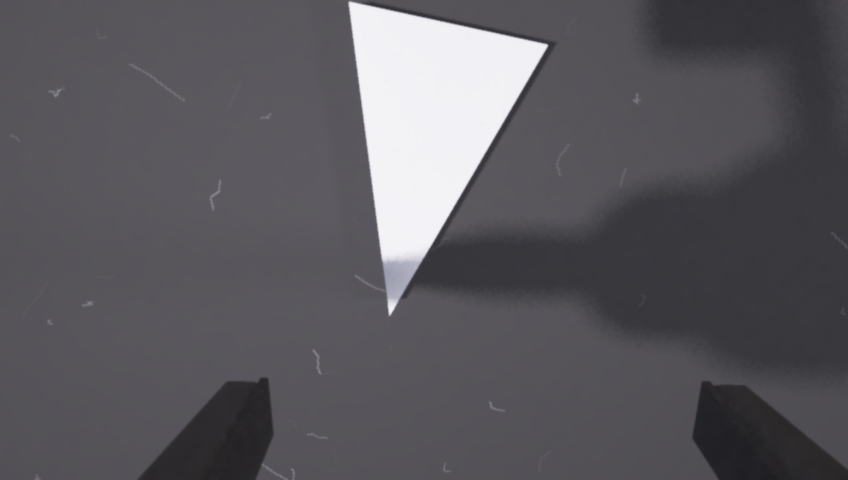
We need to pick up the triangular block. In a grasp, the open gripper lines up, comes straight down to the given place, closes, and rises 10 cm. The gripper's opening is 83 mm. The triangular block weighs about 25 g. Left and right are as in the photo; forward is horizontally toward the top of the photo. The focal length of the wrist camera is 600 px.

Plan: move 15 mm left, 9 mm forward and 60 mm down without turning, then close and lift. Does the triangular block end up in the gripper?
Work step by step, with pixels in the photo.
Open fingertips: (270, 256) and (560, 257)
Their height above the table: 16 mm
Way in: clear.
Between the pads: nothing. They close 3 mm short of it.
Answer: No

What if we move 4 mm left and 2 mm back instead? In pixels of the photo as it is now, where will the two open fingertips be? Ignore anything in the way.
(251, 413) and (672, 416)

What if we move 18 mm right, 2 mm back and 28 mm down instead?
(376, 346) and (721, 348)
